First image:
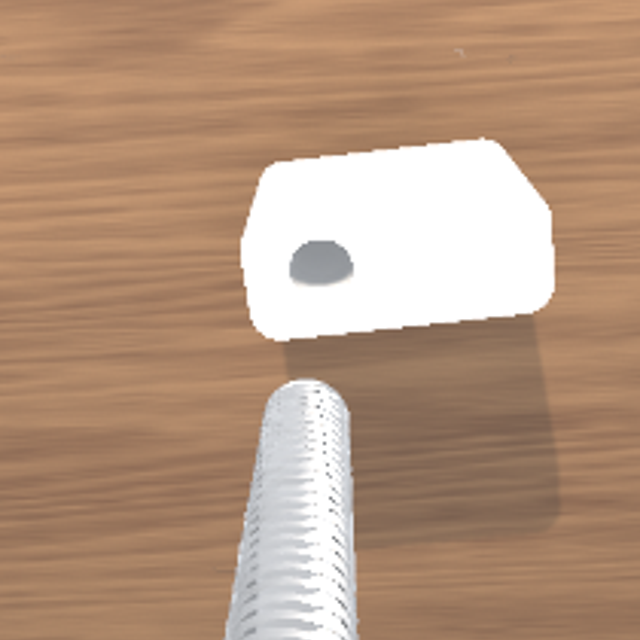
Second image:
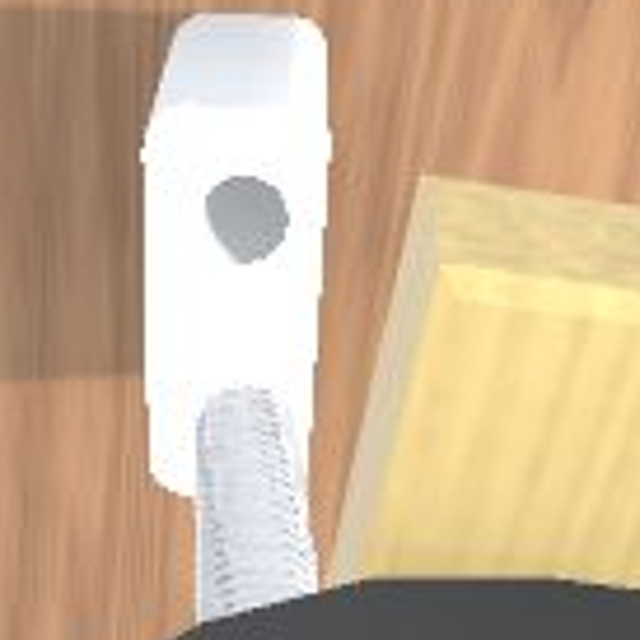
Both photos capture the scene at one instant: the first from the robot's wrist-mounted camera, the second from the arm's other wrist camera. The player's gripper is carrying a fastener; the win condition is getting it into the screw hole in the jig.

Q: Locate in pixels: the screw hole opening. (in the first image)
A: x=321, y=269
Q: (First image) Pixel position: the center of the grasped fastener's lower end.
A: x=306, y=417
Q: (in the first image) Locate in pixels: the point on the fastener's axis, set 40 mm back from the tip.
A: x=293, y=609
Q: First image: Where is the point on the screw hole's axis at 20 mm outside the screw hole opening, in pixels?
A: x=319, y=308
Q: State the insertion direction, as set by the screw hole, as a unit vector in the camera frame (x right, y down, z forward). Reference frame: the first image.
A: [0.00, -0.30, 0.95]
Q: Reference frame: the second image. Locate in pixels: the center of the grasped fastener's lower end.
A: x=245, y=426
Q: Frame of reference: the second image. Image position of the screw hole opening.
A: x=244, y=220
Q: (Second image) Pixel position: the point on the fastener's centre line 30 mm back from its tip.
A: x=256, y=580
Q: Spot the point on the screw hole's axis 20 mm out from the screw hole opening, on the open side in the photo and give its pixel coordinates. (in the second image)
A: x=238, y=275
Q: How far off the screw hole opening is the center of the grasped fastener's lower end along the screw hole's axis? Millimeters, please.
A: 63.6 mm
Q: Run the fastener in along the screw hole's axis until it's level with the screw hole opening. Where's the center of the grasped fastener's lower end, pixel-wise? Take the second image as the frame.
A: x=263, y=215
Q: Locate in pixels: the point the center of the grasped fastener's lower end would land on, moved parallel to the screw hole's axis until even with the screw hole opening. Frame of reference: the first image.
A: x=315, y=257
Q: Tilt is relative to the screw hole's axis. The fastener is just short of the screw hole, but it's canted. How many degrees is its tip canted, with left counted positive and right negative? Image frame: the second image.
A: +4°
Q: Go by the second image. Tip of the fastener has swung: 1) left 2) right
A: 1
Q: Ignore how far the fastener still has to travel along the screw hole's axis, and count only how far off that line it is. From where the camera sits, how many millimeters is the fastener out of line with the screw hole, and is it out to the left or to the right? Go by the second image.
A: 2.8 mm, to the right
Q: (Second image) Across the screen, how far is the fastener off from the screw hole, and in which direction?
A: 2.8 mm to the right
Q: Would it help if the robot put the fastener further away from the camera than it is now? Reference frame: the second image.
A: Yes
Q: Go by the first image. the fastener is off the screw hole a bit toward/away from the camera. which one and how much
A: toward, 2.7 mm
